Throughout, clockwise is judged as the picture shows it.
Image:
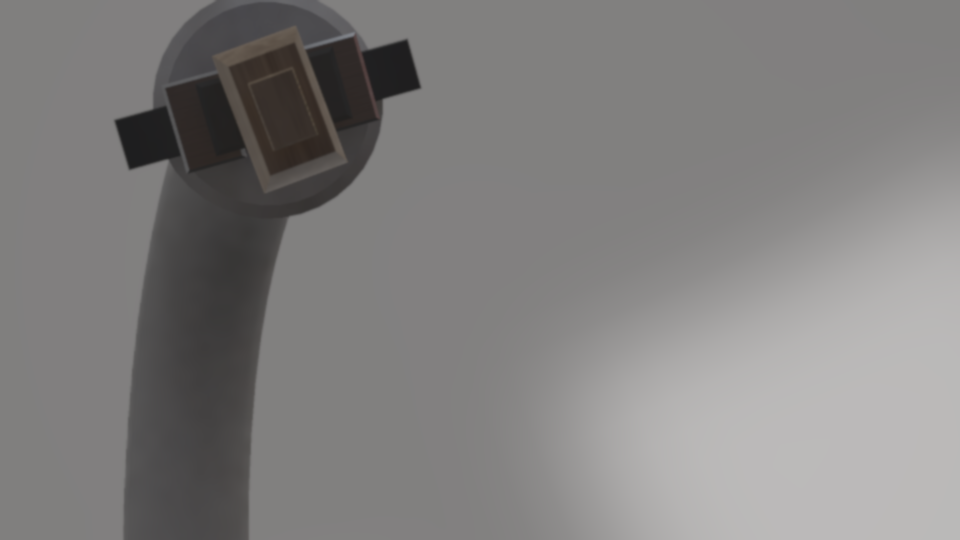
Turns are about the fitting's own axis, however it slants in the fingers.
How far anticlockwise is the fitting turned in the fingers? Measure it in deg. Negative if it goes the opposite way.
5
